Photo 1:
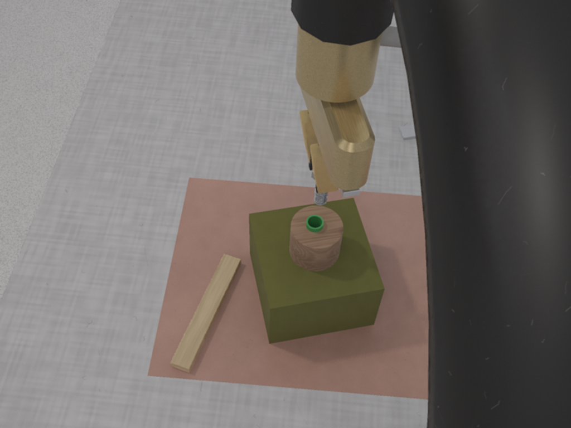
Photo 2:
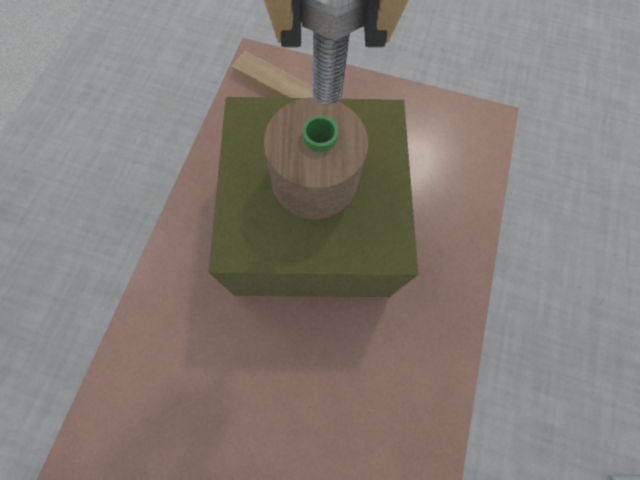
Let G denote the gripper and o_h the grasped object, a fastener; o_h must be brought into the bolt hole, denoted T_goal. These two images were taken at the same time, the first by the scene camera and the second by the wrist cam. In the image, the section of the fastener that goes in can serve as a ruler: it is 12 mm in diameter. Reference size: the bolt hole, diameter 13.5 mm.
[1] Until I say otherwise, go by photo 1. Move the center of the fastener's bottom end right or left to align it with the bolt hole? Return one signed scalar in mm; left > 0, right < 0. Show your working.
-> Leading end at (320, 200), bolt hole at (314, 221)
Gap along the axis ≈ 30.4 mm
Pushed straight in, it lands at (318, 219)
Its miss has a component of 2.8 px right
Scale that way ≈ 1.07 px/mm
Offset = 2.8 / 1.07 = 2.6 mm
Answer: 2.6
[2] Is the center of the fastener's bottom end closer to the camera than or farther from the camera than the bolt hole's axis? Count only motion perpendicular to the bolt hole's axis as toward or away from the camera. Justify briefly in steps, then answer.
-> Photo 1: leading end at (320, 200), bolt hole at (314, 221)
Photo 2: leading end at (327, 93), bolt hole at (320, 130)
Let g be the gap along the axis, d the offset away from photo 1's camera, and s the offset to the right in photo 1
s ≈ 2.7 mm
In photo 1 it looks 19.9 mm out along the axis: 0.58 g + 0.81 d = 19.9
In photo 2 it looks 14.1 mm out along the axis: 0.55 g - 0.23 d - 0.8 s = 14.1
Solving: g = 30.7 mm, d = 2.6 mm
Answer: farther
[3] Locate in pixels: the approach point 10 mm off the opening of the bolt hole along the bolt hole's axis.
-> (315, 215)
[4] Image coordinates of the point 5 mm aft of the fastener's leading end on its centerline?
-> (320, 197)
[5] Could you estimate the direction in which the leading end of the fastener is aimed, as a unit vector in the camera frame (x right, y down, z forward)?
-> [-0.03, 0.59, 0.81]
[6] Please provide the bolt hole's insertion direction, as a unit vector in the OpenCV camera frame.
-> [-0.03, 0.59, 0.81]
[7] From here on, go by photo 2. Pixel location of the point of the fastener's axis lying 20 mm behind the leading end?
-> (330, 53)
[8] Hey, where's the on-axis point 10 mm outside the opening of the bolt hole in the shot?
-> (321, 117)
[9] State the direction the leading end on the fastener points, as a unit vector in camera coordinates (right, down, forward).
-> [-0.01, 0.32, 0.95]
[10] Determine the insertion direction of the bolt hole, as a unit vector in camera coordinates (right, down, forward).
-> [-0.02, 0.32, 0.95]
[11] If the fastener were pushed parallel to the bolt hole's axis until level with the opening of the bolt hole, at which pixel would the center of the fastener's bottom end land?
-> (324, 136)
